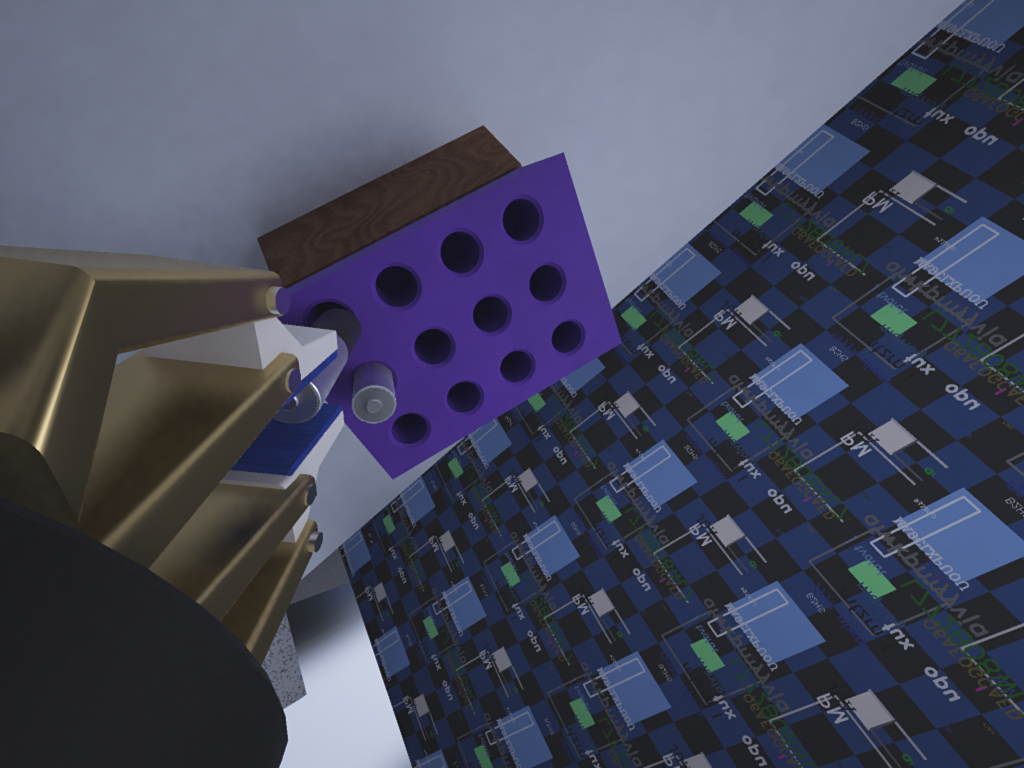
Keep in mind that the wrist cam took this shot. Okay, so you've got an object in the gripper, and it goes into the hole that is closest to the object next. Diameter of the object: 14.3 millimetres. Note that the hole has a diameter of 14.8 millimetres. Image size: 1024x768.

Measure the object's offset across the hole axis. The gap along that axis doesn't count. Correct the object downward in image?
No
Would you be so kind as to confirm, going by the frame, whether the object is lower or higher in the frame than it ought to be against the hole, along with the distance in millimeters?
Lower, 1.3 mm
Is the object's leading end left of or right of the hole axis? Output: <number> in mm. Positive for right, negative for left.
3.2
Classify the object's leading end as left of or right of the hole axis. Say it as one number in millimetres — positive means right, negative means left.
3.2
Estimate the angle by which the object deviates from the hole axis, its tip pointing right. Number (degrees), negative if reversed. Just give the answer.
11
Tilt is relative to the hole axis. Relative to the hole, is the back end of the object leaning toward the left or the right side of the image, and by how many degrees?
Toward the left side, 11 degrees
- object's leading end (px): [340, 327]
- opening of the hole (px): [330, 323]
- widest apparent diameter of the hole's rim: 47 px
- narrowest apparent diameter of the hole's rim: 40 px
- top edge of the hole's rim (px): [326, 302]
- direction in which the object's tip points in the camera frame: [-0.15, -0.47, 0.87]
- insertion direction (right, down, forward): [-0.33, -0.38, 0.87]
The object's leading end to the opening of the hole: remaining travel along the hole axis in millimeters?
Unclear from nearly end-on: about 0 to 8 mm. A look from the side would settle it.
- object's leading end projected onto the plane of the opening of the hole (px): [341, 326]
